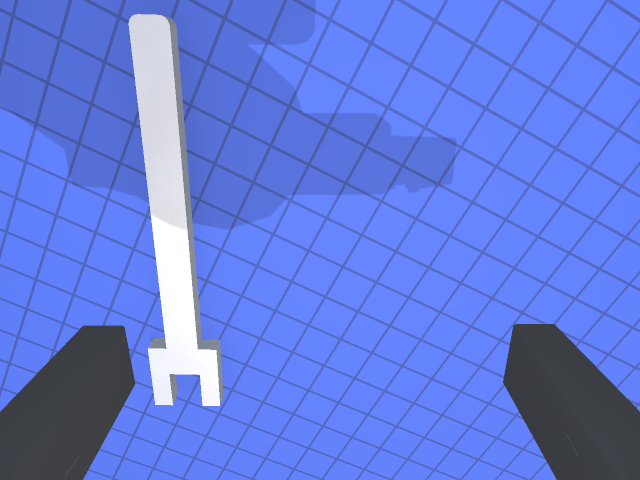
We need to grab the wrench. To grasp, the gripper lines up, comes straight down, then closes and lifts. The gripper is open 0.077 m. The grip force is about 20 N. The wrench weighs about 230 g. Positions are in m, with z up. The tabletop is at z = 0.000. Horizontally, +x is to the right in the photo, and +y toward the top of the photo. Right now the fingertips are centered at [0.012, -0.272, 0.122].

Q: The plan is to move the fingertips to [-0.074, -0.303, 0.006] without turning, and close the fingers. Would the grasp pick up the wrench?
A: Yes.

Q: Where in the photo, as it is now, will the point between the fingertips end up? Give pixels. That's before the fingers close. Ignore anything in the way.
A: [131, 257]
